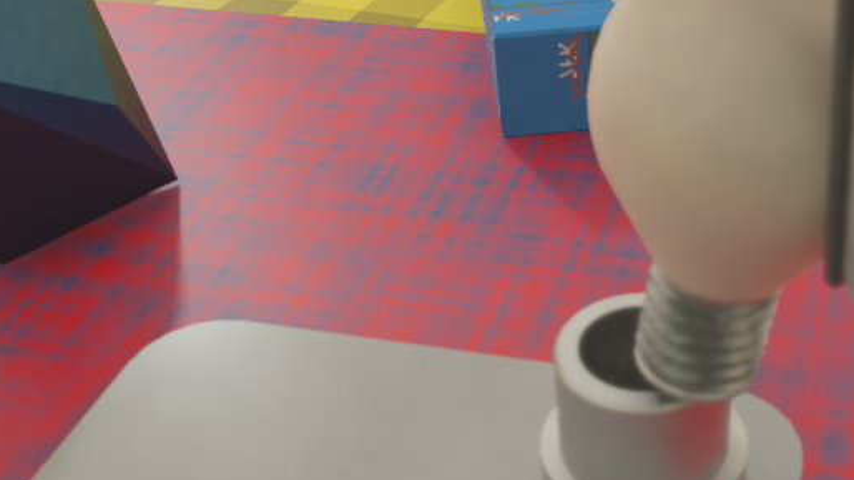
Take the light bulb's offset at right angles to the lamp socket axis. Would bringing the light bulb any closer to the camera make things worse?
Yes

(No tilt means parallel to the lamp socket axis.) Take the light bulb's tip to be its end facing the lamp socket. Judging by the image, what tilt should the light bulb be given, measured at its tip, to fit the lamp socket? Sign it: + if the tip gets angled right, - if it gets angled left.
9.0°

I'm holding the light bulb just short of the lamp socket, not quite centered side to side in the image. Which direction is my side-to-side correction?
Leftward.

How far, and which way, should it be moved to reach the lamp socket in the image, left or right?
4.9 mm left

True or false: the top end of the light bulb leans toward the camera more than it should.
False

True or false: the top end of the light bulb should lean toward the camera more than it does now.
True
